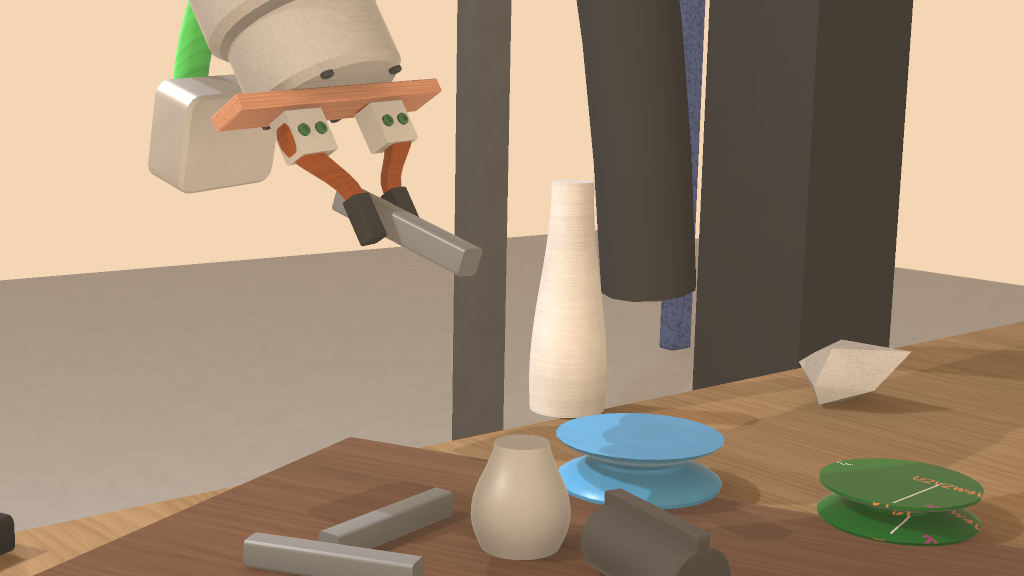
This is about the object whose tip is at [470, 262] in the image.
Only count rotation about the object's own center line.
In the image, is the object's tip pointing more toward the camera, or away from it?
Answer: toward
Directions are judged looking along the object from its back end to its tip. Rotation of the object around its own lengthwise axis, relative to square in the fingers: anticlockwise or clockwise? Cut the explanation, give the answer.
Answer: anticlockwise
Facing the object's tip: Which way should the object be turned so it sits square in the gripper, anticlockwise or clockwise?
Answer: anticlockwise
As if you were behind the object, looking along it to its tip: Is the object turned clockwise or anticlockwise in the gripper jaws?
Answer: anticlockwise
